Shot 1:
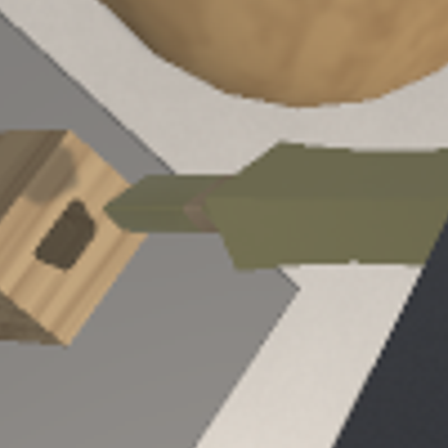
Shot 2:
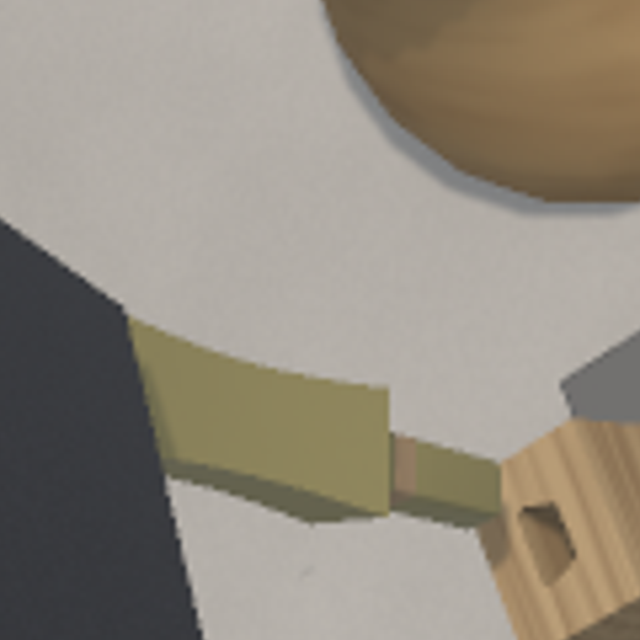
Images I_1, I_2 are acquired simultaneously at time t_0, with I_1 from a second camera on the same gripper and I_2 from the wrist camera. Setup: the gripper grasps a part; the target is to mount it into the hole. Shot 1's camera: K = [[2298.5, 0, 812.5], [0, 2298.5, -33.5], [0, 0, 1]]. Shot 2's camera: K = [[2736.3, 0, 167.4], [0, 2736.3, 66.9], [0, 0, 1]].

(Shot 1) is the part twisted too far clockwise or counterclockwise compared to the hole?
clockwise
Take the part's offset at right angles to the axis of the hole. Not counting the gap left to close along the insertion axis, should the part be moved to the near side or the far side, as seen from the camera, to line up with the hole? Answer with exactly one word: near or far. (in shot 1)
near
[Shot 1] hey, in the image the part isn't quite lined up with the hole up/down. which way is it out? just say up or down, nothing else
up
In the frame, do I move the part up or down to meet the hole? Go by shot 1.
down
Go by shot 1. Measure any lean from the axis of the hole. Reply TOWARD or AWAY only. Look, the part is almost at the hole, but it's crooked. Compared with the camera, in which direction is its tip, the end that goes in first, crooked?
TOWARD
